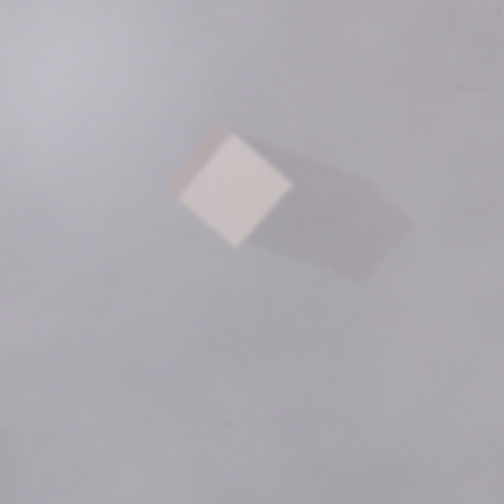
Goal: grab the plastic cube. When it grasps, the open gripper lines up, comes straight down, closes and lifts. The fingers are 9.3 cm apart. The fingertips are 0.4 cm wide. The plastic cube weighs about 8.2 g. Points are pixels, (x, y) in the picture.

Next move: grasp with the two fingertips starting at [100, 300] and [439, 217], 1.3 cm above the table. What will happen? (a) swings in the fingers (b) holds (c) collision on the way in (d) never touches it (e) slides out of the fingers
d
